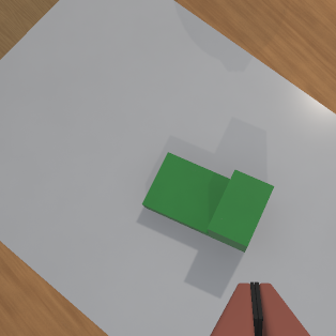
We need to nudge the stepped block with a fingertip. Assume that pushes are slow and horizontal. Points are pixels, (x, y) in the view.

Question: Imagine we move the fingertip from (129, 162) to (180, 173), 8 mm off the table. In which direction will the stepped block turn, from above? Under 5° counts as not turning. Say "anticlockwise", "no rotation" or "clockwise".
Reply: clockwise
